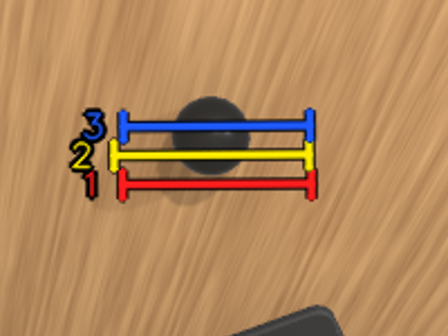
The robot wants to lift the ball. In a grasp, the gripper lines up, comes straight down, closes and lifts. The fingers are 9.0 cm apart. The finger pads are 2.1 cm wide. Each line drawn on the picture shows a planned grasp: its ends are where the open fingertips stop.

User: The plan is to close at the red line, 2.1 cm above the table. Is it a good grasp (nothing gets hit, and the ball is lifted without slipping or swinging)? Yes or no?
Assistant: No
